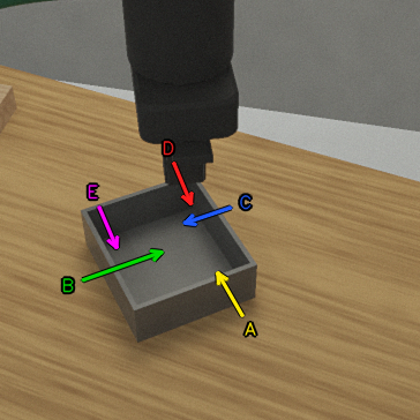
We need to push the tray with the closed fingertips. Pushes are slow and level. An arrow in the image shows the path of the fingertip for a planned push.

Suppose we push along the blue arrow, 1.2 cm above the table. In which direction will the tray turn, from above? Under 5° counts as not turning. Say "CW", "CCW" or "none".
CCW
